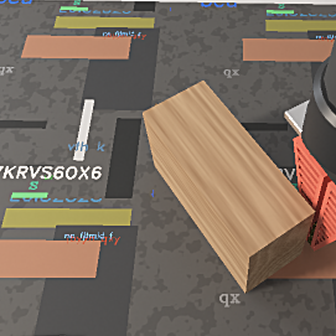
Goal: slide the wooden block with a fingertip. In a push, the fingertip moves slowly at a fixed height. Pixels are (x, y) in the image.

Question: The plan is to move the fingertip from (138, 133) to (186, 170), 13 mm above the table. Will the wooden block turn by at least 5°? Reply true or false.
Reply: false
